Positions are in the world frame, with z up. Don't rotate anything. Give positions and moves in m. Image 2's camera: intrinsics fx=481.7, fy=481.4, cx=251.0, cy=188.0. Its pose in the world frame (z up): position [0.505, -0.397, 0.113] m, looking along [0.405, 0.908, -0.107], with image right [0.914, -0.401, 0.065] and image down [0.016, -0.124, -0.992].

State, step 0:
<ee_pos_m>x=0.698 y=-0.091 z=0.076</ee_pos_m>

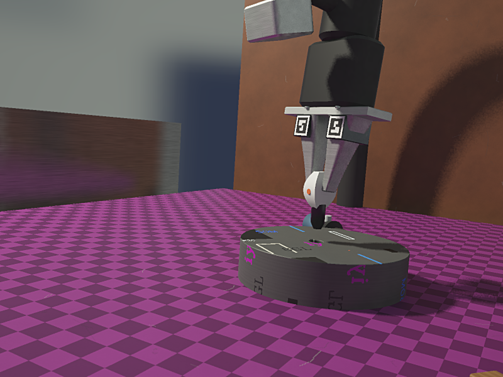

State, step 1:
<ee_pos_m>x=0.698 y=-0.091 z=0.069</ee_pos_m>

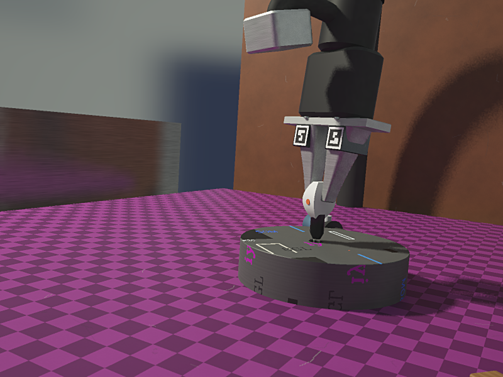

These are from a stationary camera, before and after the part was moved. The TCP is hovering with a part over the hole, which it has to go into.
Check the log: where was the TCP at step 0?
x=0.698 y=-0.091 z=0.076
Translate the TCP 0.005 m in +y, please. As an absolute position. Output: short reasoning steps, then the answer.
Now at x=0.698 y=-0.091 z=0.069
Move by x=0.000 y=0.005 z=0.000
x: 0.698 + 0.000 = 0.698
y: -0.091 + 0.005 = -0.086
z: 0.069 + 0.000 = 0.069
=> x=0.698 y=-0.086 z=0.069
